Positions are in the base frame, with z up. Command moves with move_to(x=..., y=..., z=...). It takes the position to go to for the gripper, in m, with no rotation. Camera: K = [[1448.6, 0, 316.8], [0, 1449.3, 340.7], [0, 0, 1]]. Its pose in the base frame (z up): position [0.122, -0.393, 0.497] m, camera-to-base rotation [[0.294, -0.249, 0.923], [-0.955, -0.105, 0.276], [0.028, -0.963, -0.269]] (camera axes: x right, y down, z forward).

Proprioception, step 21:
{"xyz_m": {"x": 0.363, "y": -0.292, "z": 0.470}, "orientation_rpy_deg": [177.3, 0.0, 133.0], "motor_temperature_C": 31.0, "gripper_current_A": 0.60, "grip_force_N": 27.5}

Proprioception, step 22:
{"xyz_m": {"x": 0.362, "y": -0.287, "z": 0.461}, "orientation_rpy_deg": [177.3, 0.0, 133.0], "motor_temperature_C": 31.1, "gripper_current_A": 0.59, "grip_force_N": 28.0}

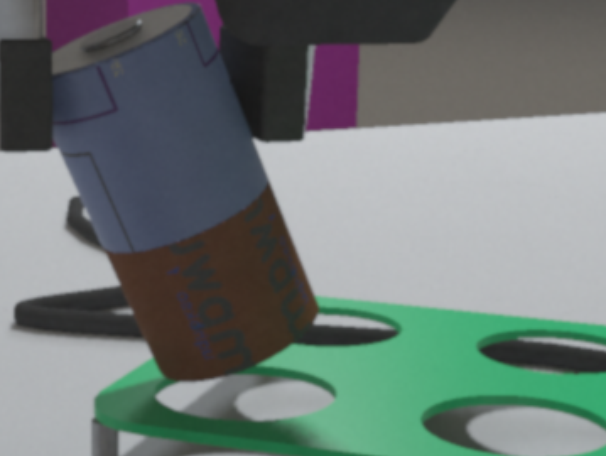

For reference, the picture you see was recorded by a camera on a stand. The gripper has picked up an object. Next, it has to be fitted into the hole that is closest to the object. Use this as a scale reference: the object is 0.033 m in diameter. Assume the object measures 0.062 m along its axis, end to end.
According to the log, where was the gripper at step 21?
{"x": 0.363, "y": -0.292, "z": 0.470}
